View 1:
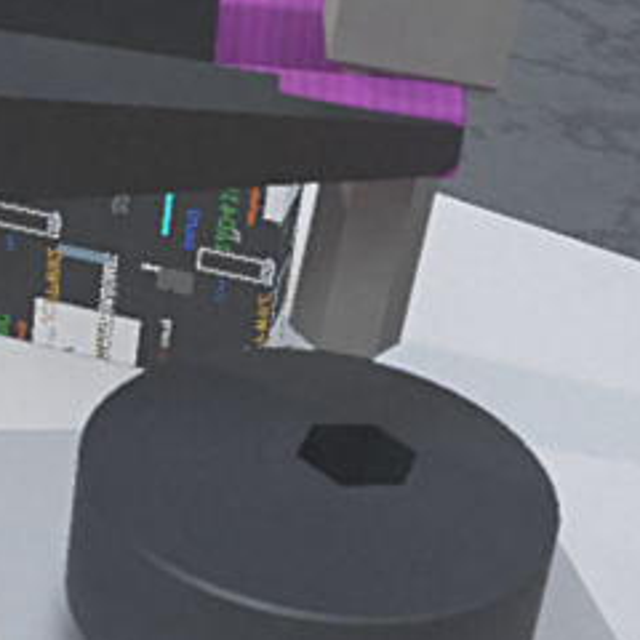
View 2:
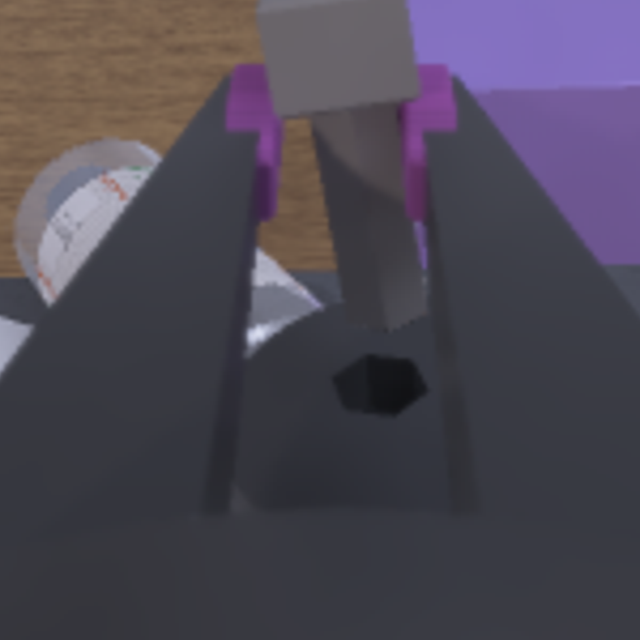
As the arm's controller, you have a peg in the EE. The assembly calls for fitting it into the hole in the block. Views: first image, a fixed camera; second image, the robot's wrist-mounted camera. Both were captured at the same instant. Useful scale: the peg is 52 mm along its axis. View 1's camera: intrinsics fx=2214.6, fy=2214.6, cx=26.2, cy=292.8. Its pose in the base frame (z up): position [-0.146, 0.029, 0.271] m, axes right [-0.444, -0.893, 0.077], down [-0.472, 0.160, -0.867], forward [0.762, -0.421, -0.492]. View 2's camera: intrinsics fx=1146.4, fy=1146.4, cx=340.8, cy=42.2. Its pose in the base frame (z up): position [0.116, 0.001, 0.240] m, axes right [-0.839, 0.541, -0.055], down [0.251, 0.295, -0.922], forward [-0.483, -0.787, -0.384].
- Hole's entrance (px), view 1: (357, 454)
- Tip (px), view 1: (342, 338)
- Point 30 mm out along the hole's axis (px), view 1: (395, 243)
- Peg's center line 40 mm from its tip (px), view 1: (414, 22)
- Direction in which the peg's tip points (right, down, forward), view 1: [-0.15, 0.90, 0.40]
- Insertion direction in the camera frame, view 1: [-0.08, 0.87, 0.49]
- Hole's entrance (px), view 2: (379, 384)
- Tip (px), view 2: (387, 309)
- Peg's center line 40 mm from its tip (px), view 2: (344, 59)
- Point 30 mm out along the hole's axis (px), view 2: (371, 220)
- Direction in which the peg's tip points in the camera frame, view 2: [0.16, 0.93, 0.32]
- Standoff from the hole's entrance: 17.2 mm
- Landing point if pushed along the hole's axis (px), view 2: (391, 402)
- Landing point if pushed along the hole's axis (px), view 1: (322, 457)
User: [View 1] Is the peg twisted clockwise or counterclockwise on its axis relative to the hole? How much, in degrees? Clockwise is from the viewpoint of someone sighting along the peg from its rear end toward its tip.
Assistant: Clockwise, 14°
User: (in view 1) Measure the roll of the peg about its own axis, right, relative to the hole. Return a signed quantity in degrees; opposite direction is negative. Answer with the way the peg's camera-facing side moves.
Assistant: -14
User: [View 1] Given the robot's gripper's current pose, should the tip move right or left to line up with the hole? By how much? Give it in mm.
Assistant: Right, 4.2 mm
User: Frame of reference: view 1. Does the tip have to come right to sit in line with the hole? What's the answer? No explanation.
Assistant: Yes
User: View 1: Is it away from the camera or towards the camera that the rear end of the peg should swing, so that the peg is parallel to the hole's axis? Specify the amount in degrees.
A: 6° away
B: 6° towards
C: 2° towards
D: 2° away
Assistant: B
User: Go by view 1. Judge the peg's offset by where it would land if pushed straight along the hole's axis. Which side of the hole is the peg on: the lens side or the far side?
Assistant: the lens side
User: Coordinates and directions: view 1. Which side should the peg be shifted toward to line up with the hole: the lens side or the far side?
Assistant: the far side
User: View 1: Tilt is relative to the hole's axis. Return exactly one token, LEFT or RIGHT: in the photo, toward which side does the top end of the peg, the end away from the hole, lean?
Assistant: RIGHT
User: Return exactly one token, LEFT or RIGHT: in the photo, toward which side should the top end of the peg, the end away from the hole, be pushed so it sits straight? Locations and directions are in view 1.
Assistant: LEFT
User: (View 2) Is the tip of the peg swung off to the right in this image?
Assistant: Yes.
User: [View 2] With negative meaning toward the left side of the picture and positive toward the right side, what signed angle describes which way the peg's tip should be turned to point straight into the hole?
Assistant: -6°
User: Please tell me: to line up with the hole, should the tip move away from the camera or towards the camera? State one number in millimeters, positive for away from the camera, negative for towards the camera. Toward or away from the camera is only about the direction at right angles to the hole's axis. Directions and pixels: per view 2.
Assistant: 4.4
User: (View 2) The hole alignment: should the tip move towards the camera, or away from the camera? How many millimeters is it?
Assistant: Away, 4.4 mm
